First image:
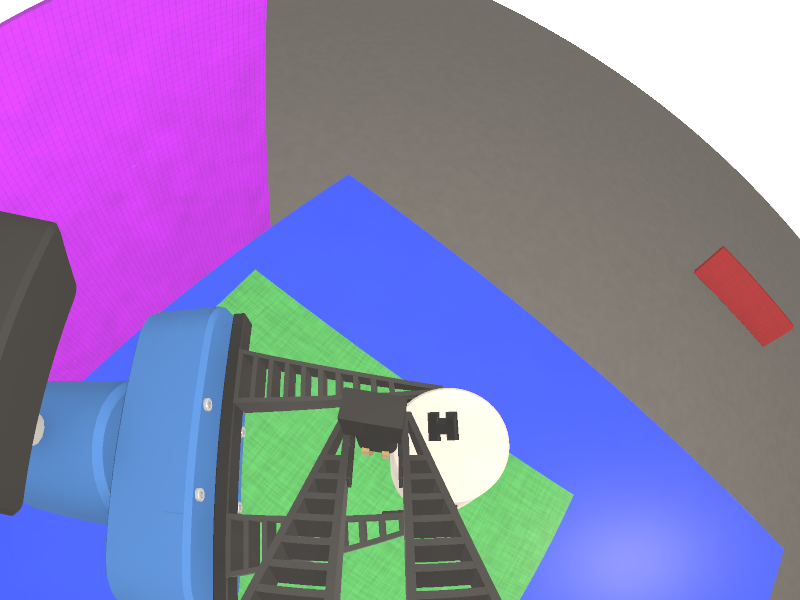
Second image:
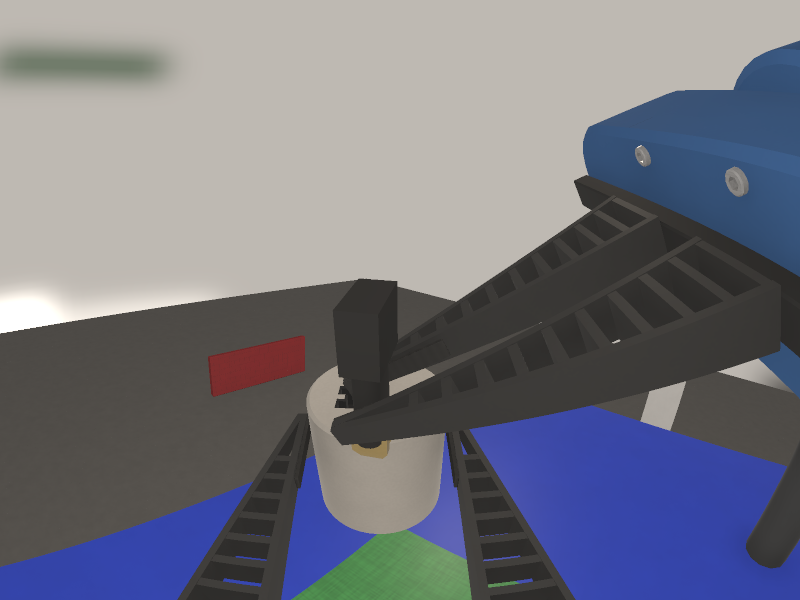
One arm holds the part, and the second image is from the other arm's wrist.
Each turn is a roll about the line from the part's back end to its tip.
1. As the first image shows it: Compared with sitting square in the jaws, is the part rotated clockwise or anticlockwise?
clockwise
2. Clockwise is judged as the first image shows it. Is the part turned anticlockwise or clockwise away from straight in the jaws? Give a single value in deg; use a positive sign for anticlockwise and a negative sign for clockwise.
-9.9
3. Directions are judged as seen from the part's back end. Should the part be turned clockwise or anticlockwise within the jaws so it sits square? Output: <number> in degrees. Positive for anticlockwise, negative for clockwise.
9.9
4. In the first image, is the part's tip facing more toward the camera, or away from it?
away
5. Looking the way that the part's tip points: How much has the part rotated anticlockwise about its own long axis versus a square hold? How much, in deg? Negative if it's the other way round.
-9.9
